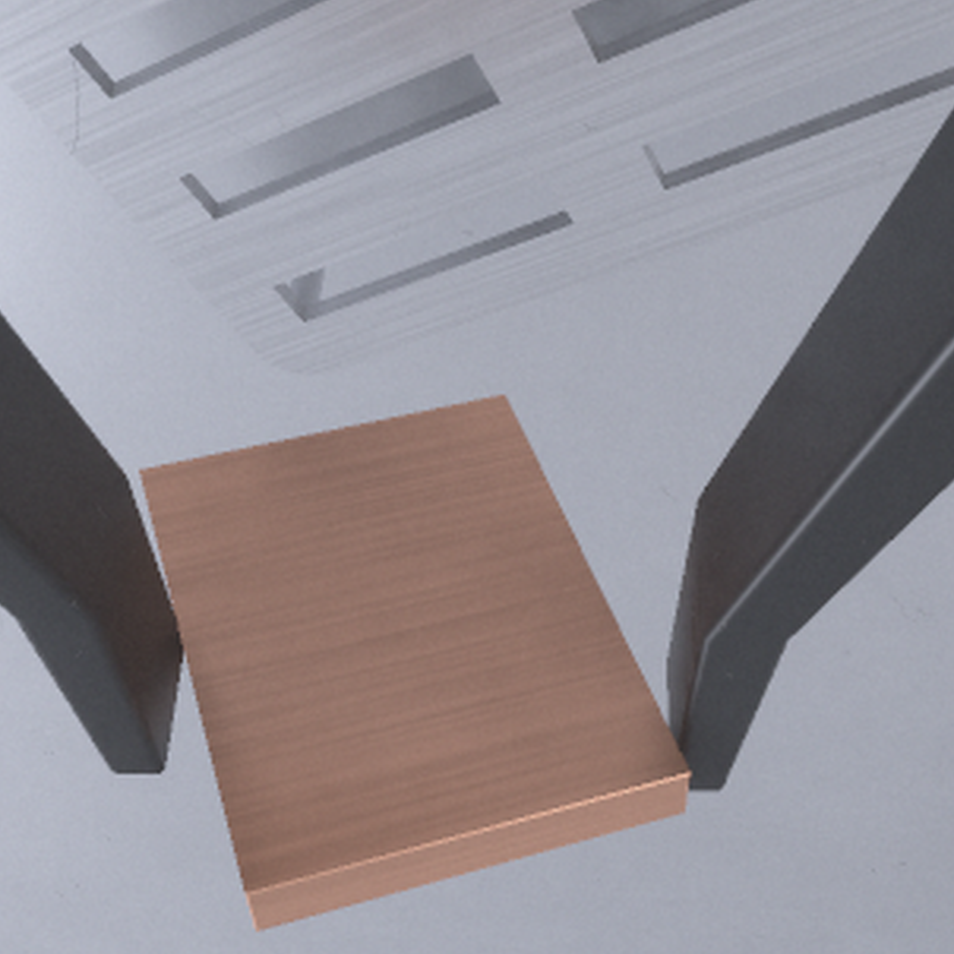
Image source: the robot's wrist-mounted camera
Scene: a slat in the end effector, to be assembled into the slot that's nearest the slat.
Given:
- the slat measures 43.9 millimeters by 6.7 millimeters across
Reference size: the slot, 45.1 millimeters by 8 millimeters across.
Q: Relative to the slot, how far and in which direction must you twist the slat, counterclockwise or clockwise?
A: Twist it 28° counterclockwise.
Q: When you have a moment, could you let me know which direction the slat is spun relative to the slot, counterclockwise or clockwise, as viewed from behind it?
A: Clockwise
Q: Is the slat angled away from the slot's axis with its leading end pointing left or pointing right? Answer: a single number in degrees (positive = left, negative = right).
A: 17
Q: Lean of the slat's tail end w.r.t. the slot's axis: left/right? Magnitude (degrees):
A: right, 17°
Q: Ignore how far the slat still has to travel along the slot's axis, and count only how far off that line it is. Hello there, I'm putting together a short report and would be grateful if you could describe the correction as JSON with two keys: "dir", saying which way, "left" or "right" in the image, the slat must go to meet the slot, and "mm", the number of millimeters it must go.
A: {"dir": "left", "mm": 4}
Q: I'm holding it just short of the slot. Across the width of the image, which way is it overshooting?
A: To the right.
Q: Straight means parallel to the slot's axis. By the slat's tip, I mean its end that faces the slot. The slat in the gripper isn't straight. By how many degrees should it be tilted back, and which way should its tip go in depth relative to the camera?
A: 13°, tip toward the camera
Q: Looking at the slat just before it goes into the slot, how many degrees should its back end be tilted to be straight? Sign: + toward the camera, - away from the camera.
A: -13°
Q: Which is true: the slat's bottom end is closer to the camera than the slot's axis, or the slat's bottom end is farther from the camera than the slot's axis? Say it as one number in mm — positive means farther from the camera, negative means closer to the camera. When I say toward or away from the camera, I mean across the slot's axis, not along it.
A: 5
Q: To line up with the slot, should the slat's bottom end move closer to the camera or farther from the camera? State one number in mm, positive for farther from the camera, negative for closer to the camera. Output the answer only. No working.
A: -5
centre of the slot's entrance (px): [335, 141]
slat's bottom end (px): [329, 451]
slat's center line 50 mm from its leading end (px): [446, 769]
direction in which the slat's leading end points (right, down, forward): [-0.33, -0.75, 0.57]
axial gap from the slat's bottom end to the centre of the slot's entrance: 48 mm
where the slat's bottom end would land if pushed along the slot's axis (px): [361, 174]
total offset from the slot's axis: 6 mm
